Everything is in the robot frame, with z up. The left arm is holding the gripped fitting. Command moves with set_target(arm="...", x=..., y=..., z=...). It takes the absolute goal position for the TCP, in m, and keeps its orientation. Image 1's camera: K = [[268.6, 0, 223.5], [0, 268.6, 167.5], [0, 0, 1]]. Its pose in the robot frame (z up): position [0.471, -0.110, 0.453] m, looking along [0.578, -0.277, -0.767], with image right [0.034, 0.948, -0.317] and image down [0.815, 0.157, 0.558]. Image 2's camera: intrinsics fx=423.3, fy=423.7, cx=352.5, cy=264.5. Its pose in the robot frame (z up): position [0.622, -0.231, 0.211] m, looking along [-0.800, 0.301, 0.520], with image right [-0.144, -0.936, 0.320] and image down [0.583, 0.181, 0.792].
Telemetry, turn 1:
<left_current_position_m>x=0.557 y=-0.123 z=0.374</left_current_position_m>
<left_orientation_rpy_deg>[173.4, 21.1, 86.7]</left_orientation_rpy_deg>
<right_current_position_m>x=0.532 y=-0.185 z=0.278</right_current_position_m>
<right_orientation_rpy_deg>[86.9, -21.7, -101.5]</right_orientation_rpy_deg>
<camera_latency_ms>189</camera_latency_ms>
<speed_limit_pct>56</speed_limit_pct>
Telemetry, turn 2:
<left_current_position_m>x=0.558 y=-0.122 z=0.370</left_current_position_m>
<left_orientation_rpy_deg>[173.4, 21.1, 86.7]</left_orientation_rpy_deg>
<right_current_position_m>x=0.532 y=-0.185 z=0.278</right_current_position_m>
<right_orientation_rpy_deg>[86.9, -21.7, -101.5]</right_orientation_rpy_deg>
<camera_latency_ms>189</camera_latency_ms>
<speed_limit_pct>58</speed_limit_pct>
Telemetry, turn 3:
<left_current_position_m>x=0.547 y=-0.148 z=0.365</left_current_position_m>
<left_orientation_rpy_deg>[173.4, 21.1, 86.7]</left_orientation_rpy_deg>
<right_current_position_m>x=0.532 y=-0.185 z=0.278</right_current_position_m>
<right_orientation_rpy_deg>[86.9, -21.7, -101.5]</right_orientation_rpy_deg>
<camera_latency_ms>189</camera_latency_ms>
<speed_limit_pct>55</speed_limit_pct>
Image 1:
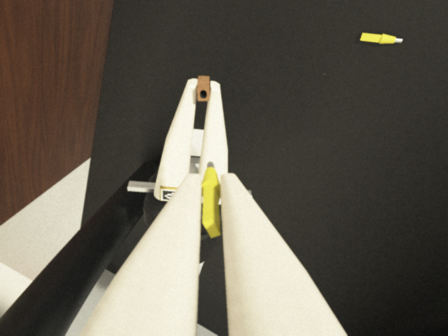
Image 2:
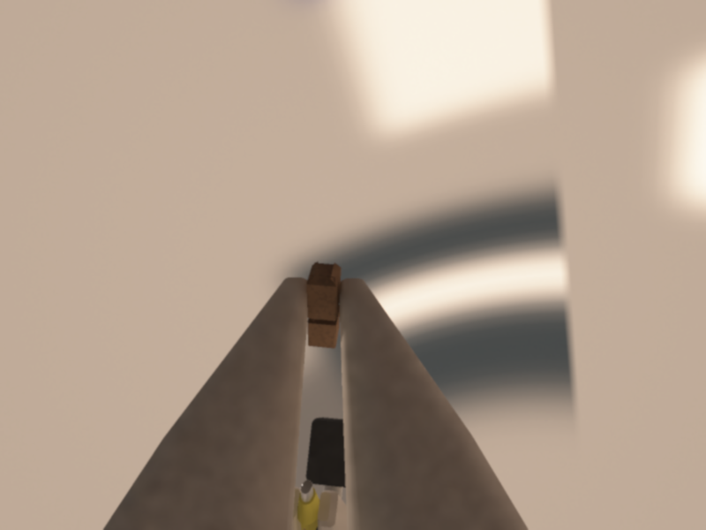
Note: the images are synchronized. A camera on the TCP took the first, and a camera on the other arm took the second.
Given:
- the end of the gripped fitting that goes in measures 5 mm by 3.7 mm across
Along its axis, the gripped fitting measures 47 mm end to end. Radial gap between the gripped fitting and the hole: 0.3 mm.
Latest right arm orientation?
[86.9, -21.7, -101.5]
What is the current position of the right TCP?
x=0.532 y=-0.185 z=0.278
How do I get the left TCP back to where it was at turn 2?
set_target(arm="left", x=0.558, y=-0.122, z=0.370)
